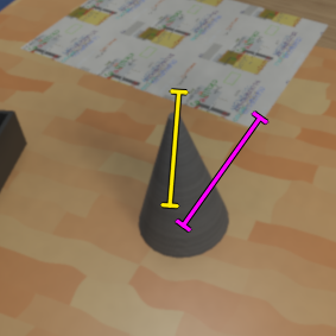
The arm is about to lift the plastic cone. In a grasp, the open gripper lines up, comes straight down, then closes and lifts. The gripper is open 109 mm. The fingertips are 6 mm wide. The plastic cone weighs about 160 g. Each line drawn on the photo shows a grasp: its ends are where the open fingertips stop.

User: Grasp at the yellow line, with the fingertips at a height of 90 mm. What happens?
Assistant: It's held firmly, and lifts cleanly.
